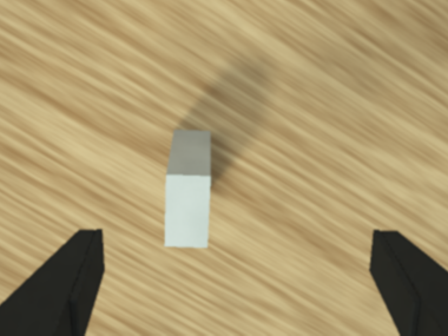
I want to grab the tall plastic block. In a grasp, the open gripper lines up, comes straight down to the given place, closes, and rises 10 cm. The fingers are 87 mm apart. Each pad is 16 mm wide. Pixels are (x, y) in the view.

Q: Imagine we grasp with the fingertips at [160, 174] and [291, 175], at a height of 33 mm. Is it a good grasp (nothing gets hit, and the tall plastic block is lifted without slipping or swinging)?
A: Yes
